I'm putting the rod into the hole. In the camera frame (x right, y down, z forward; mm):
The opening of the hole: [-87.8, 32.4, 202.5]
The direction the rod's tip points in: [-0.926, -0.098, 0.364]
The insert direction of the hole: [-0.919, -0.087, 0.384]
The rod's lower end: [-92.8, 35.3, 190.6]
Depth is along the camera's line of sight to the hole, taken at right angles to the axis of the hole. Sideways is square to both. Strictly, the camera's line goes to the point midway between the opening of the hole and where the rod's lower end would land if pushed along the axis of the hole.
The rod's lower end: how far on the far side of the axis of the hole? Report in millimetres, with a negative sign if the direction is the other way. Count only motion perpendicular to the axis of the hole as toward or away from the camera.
-11
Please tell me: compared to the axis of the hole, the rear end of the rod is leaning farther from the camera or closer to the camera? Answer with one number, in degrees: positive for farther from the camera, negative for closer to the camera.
+1.3
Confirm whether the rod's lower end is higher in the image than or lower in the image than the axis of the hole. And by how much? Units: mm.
7 mm lower
